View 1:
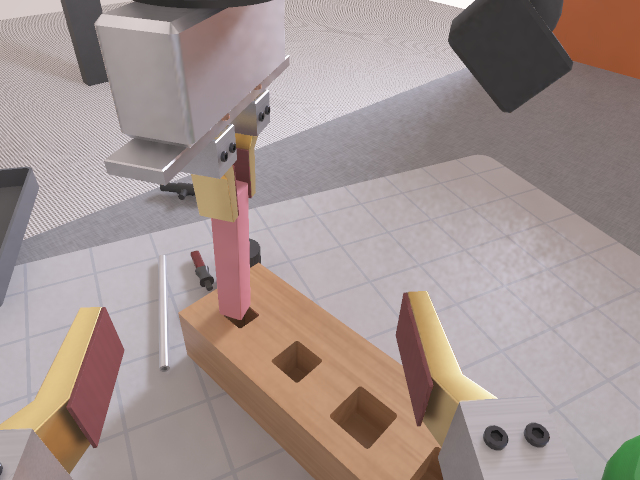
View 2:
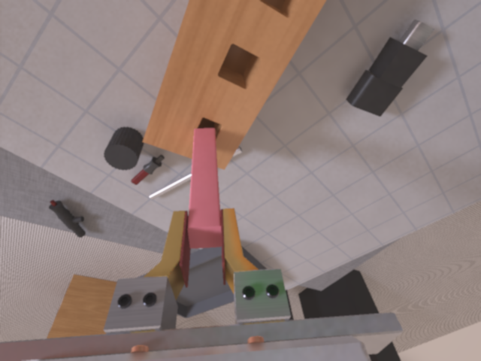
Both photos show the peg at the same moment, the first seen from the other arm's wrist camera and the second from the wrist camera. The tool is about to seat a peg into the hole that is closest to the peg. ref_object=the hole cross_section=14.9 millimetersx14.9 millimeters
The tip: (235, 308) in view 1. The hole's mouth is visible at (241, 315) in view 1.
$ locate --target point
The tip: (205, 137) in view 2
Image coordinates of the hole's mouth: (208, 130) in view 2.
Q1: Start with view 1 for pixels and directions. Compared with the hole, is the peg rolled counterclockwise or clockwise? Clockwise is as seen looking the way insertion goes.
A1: Counterclockwise
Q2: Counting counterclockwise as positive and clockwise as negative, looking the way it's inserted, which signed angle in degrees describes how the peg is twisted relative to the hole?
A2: 25.1°
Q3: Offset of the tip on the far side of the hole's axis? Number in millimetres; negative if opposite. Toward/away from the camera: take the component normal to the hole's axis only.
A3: 5
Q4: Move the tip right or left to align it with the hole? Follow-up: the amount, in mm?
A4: Right, 3 mm
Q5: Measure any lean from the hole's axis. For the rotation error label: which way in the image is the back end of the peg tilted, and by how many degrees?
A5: Right, 1.9°
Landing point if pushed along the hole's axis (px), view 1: (235, 309)
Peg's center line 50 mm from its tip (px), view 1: (231, 248)
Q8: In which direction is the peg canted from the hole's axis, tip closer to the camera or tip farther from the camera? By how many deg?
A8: Farther, 2.5°
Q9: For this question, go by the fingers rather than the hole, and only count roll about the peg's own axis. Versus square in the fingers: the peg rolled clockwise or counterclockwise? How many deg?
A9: Clockwise, 1.7°
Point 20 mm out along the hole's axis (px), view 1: (239, 292)
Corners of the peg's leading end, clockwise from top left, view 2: (194, 128), (215, 128), (215, 146), (195, 146)
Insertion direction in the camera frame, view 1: [-0.04, 0.77, 0.63]
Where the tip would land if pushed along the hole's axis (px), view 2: (205, 136)
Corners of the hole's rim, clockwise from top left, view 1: (224, 315), (243, 302), (258, 315), (239, 328)
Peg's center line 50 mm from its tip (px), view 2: (205, 181)
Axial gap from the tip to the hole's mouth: 1 mm
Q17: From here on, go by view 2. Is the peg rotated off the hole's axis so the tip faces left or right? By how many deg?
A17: Left, 1.1°
